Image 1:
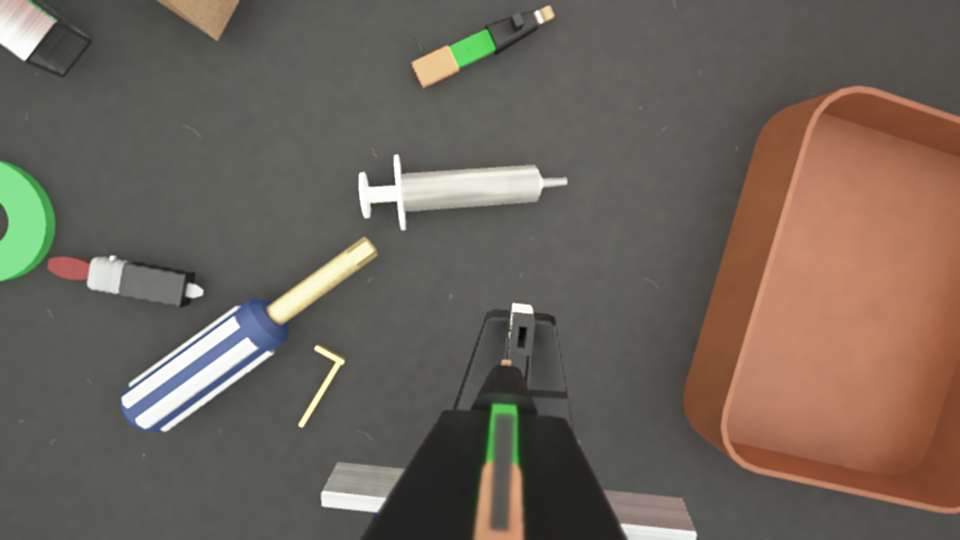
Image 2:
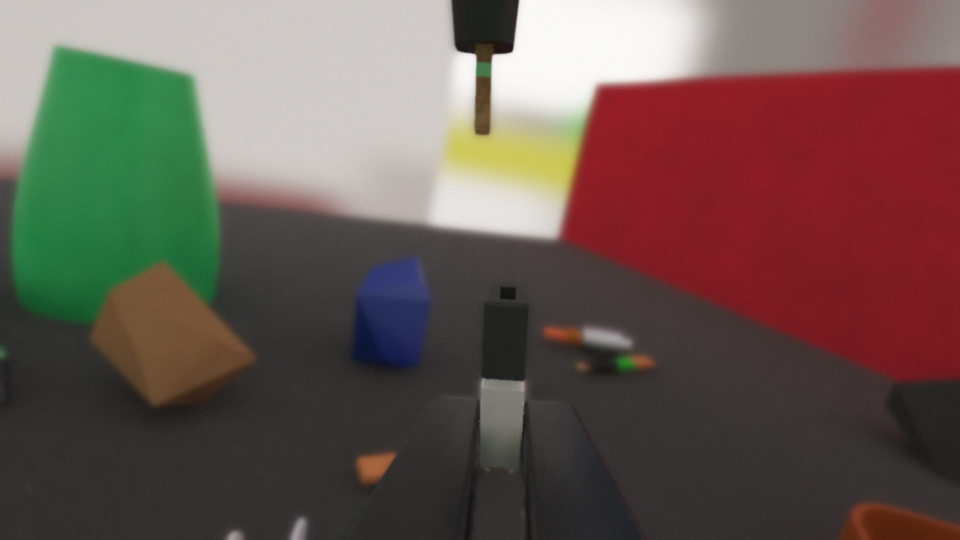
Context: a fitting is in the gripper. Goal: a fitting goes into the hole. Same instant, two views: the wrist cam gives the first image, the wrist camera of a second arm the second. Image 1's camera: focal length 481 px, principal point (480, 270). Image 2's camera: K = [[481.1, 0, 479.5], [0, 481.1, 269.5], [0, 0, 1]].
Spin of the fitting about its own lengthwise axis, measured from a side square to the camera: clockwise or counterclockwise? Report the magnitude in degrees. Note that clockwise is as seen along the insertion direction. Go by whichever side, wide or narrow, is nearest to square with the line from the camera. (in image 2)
Clockwise, 2°

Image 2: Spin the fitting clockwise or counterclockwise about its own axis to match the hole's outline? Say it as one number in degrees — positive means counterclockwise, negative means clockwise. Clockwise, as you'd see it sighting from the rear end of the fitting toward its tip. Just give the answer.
-3

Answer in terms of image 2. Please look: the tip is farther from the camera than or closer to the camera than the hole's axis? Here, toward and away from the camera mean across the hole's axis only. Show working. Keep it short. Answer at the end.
Image 2: tip at (482, 135), hole at (507, 292)
Image 1: tip at (505, 371), hole at (522, 337)
Let g be the gap along the axis, d the offset away from image 2's camera, and s the offset to the right in image 2
s ≈ -3.7 mm
In image 2 it looks 17.6 mm out along the axis: 0.96 g + 0.29 d + 0.01 s = 17.6
In image 1 it looks 6.6 mm out along the axis: 0.23 g - 0.96 d + 0.15 s = 6.6
Solving: g = 19.2 mm, d = -2.8 mm
Answer: Closer

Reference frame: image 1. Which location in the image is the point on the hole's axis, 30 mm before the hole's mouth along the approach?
(526, 375)

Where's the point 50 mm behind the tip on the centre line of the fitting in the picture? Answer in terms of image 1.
(499, 518)

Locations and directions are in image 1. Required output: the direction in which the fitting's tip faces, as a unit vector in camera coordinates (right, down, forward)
[0.07, -0.09, 0.99]

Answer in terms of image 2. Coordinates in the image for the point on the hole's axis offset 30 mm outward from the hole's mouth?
(519, 37)

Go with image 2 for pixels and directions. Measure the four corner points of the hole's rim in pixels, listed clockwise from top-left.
(500, 286), (516, 287), (515, 299), (498, 298)

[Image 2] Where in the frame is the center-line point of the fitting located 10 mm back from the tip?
(485, 39)

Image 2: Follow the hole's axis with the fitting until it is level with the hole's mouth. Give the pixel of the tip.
(478, 298)

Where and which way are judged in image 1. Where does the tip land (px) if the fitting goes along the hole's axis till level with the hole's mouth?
(506, 347)

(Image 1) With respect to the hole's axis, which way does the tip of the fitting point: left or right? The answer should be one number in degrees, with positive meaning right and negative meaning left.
0

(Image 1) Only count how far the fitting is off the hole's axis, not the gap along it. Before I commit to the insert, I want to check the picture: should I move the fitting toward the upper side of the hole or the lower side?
Move it toward the upper side in the picture.

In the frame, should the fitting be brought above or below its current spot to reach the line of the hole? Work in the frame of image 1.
Above
